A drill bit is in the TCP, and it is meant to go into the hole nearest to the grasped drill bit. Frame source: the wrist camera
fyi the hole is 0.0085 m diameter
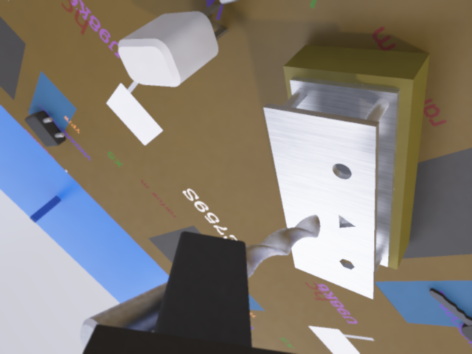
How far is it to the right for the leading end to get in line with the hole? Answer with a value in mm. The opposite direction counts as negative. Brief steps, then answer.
Leading end at (316, 225), hole at (341, 171)
Gap along the axis ≈ 29.9 mm
Pushed straight in, it lands at (348, 173)
Its miss has a component of 7.0 px to the right
Scale that way ≈ 2.51 px/mm
Offset = 7.0 / 2.51 = 2.8 mm
Final answer: -2.8
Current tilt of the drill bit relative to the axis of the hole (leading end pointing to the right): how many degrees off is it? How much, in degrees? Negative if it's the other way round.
+15
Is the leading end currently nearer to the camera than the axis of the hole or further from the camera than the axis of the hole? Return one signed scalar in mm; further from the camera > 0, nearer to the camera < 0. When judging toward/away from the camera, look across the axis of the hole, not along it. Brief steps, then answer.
Leading end at (316, 225), hole at (341, 171)
Gap along the axis ≈ 29.9 mm
Pushed straight in, it lands at (348, 173)
Its miss has a component of 1.8 px nearer to the camera
Scale that way ≈ 1.68 px/mm
Offset = 1.8 / 1.68 = 1.1 mm
Final answer: -1.1
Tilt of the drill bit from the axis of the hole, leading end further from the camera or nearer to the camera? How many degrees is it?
Further, 29°
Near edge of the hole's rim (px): (345, 165)
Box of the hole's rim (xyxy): [332, 163, 351, 179]
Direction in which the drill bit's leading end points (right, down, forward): [0.59, -0.14, 0.79]
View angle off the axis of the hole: 48°
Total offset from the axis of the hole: 3.0 mm
